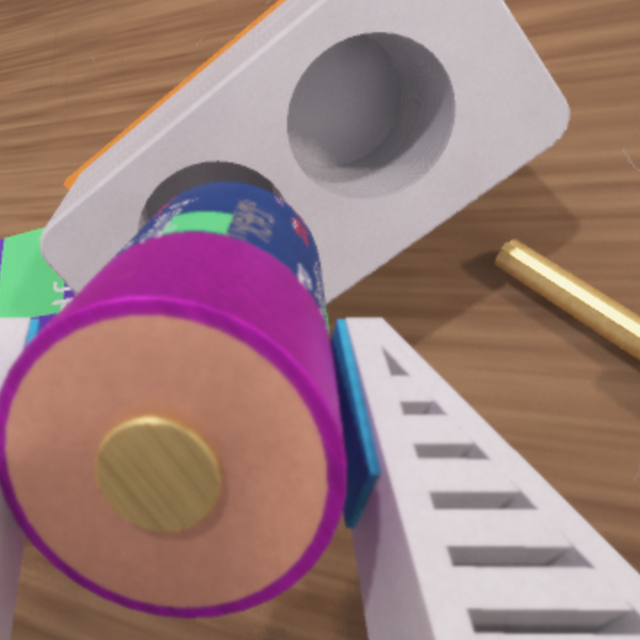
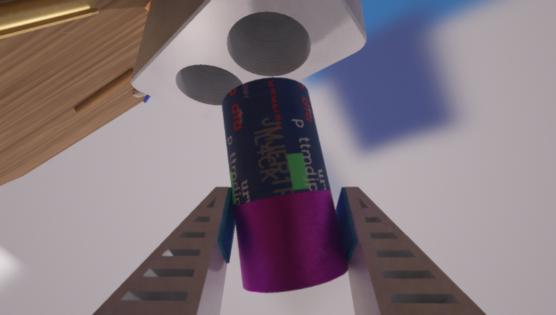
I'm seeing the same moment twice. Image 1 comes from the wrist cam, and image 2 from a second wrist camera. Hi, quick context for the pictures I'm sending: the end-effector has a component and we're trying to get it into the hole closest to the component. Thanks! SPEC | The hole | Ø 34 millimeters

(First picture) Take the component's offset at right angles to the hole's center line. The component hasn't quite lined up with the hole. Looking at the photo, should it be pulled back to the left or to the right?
It should be pulled back to the left.
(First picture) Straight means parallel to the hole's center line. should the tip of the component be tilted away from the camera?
no
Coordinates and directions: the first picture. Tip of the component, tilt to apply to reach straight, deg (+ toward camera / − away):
5.8°
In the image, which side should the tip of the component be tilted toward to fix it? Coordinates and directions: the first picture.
Left
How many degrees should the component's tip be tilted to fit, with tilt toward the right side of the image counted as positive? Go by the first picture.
-9.0°
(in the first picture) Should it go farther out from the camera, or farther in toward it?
Farther out from the camera, 1.5 mm.
